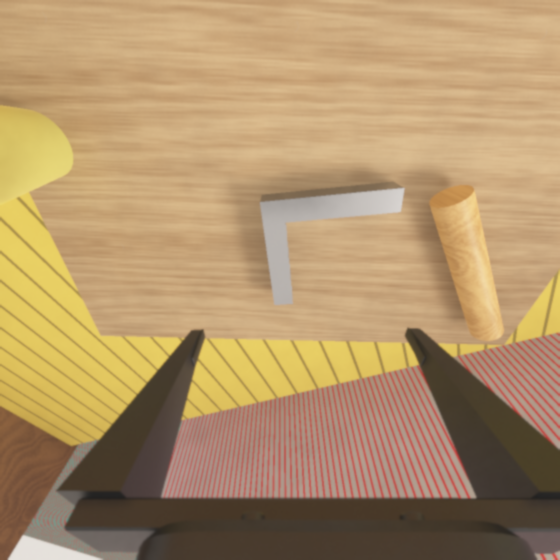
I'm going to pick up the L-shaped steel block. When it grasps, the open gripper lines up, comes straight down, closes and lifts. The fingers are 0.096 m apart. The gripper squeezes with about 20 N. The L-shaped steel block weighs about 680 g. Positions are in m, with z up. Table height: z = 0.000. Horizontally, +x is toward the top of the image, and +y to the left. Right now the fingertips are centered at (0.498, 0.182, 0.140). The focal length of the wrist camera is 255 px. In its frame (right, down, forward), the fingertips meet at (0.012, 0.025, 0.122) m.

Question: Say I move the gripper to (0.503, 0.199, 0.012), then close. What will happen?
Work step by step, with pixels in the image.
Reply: Open fingertips: (221, 225) and (329, 224)
Their height above the table: 0.012 m
Way in: clear.
The fingers overlap it by 0.011 m from their tips.
Width at the pads: 0.018 m
Once gripped, the pads press on it about 5° from head-on.
Weight: about 680 g
Center of mass: (305, 230), 0.029 m horizontally from the middle of where it's gripped
The pads can hold that.
Answer: It's held firmly, and lifts cleanly.
